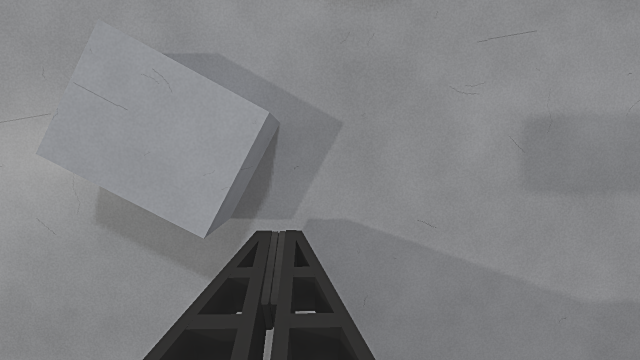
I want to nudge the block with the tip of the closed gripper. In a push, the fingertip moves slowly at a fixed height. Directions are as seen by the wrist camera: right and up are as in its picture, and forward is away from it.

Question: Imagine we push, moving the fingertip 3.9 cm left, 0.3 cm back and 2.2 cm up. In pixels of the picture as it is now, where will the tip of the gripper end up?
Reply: (159, 180)

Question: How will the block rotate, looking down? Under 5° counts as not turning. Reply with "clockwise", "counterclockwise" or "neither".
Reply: clockwise
